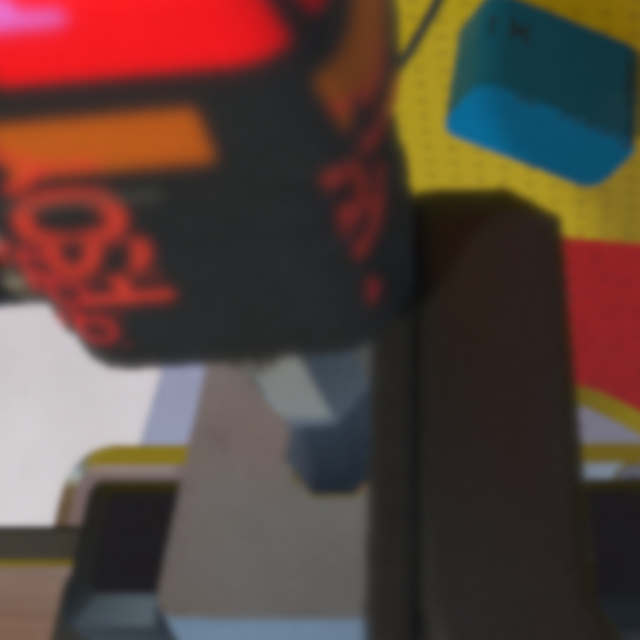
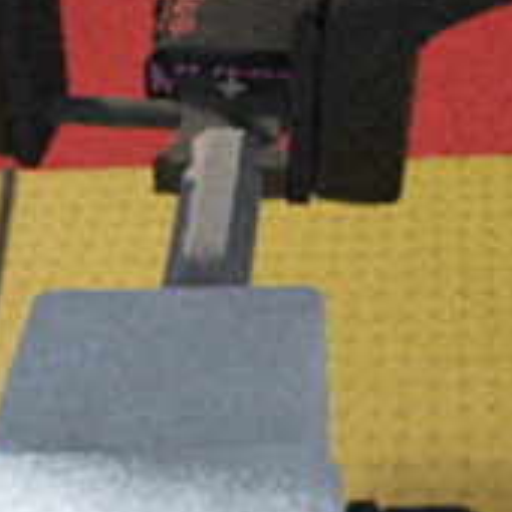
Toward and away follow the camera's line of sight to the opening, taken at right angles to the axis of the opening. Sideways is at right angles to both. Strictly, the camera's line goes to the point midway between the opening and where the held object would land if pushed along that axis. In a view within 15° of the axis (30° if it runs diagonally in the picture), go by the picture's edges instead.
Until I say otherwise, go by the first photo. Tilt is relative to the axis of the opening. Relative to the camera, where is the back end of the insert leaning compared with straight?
Toward the camera
